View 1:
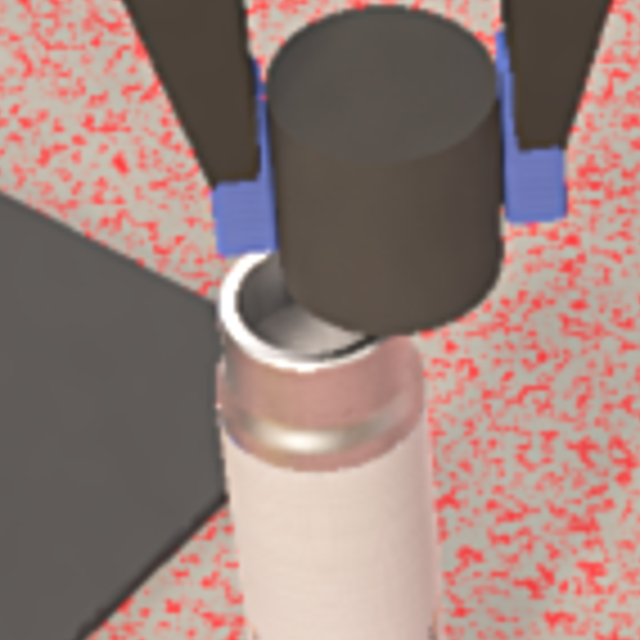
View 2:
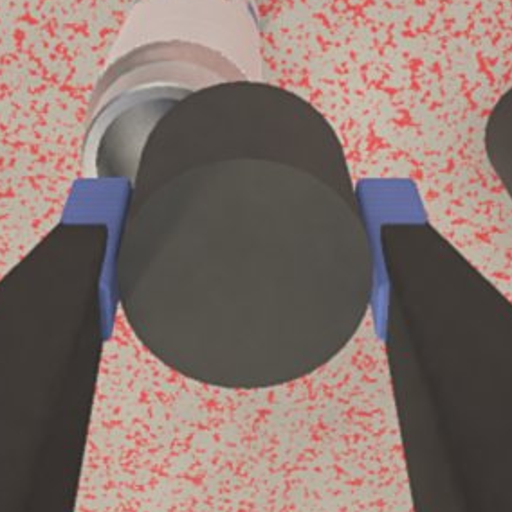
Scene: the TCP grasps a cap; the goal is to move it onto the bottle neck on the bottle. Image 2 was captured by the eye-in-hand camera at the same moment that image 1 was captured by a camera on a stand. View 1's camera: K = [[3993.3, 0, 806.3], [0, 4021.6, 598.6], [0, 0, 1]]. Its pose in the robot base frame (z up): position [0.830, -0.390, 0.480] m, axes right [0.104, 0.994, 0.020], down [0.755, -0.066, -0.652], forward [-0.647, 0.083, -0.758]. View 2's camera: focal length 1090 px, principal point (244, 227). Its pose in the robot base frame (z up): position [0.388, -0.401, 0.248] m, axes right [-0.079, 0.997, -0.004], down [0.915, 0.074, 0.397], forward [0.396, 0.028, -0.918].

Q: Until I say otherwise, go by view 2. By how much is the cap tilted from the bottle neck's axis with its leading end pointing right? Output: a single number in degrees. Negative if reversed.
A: -1

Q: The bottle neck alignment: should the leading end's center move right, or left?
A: Left

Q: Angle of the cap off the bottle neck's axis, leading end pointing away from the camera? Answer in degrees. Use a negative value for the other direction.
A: 0
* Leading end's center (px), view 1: (392, 258)
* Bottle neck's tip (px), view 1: (311, 297)
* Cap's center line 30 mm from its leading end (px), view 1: (381, 89)
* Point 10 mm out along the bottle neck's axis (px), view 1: (306, 243)
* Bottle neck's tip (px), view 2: (166, 166)
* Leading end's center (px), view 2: (242, 181)
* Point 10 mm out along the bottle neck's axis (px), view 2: (161, 191)
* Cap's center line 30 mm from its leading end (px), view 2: (245, 274)
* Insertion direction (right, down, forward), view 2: [0.00, -0.40, 0.92]
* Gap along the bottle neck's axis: 5.8 mm
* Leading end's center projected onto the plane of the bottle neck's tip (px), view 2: (243, 167)
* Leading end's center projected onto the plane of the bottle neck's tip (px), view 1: (394, 289)

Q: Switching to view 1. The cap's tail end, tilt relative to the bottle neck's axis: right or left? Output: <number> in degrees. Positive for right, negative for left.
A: 1
